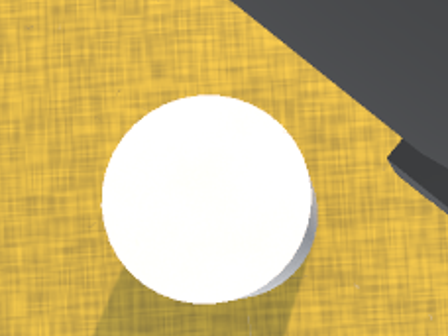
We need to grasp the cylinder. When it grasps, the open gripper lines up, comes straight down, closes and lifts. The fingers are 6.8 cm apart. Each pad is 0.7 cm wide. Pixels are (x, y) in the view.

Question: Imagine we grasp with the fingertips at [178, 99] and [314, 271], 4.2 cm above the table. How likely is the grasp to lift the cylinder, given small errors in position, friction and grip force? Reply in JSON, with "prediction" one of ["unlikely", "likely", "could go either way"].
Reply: {"prediction": "likely"}
